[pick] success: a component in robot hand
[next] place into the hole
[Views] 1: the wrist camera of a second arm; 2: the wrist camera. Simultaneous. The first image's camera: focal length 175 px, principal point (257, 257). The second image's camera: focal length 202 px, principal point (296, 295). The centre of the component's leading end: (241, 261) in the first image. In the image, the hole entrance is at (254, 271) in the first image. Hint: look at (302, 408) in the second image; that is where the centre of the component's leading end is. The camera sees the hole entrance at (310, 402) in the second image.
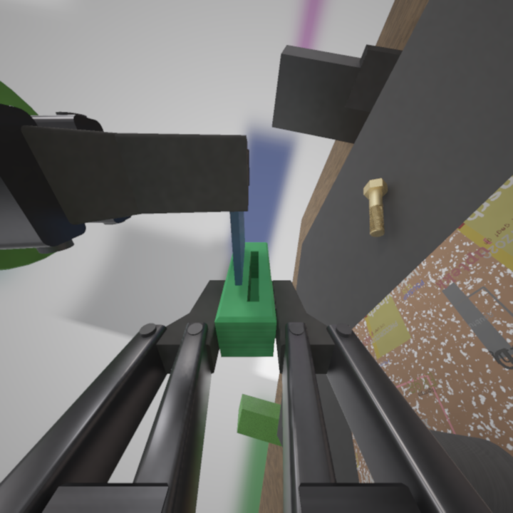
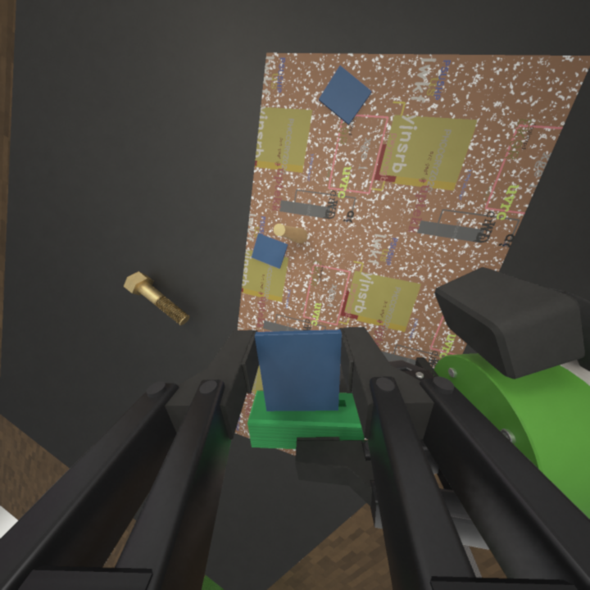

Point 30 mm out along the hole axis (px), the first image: (253, 200)
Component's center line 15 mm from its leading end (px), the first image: (239, 229)
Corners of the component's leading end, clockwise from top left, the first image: (240, 244), (245, 244), (242, 285), (235, 285)
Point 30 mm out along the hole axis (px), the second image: (310, 356)
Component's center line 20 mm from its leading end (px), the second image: (300, 378)
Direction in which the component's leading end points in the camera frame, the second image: [0.05, 0.92, 0.39]
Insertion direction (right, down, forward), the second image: [0.03, 0.92, 0.39]
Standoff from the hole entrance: 2 mm
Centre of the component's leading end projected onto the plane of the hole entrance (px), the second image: (302, 412)
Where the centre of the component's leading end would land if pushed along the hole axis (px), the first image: (241, 265)
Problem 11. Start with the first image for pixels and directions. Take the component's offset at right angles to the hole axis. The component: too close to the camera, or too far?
Too far
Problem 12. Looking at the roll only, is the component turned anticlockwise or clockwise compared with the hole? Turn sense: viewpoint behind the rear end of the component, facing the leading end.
Anticlockwise
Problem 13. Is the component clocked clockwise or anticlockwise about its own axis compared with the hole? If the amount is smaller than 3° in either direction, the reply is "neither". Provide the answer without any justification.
neither
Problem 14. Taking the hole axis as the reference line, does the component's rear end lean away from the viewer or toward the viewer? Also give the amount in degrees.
1° away
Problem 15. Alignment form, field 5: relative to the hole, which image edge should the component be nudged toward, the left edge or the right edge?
Right edge
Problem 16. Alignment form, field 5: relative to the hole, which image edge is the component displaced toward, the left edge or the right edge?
Left edge
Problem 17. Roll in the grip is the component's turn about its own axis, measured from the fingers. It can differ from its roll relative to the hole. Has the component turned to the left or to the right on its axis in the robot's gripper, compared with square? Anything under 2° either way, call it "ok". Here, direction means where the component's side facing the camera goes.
ok
